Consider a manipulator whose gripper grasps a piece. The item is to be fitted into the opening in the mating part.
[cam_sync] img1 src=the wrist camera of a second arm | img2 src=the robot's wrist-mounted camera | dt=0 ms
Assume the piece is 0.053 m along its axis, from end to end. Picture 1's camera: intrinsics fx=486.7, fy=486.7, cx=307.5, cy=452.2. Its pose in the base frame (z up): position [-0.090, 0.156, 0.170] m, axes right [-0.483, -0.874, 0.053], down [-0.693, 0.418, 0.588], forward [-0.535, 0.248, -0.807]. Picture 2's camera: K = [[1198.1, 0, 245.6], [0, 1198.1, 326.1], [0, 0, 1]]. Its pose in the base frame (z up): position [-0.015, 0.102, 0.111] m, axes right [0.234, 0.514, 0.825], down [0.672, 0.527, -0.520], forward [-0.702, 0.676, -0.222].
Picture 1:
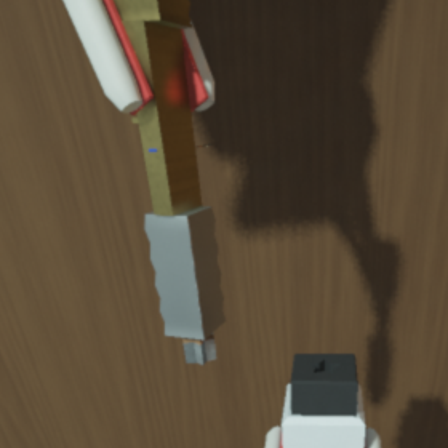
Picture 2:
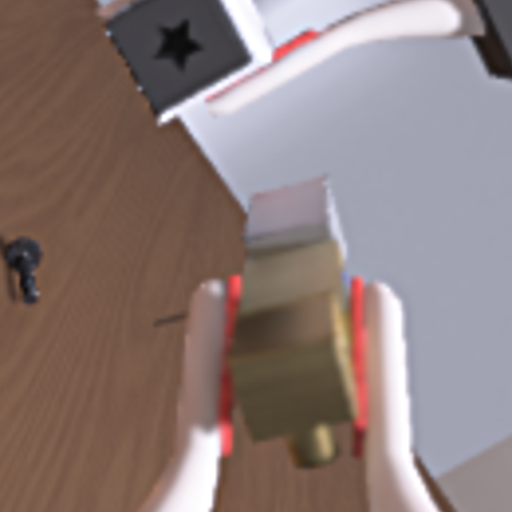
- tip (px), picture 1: (200,359)
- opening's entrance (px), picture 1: (324,366)
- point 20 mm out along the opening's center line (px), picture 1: (326,246)
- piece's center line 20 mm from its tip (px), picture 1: (182,232)
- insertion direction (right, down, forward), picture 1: [0.00, 0.81, 0.59]
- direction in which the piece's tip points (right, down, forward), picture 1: [0.00, 0.81, 0.59]
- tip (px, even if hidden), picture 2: (296,204)
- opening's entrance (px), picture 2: (176,44)
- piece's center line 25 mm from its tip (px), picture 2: (295,271)
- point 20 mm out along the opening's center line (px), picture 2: (154,70)
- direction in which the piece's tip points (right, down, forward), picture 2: [0.05, -0.34, 0.94]
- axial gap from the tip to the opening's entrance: 3 mm
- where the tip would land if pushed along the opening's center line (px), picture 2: (297,198)
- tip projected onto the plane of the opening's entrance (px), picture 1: (202,373)
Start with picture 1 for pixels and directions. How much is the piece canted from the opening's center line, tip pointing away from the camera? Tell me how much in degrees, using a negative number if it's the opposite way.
0
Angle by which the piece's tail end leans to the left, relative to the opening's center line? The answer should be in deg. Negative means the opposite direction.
0
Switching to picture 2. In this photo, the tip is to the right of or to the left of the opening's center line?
right
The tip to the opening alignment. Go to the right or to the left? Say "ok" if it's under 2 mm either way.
left
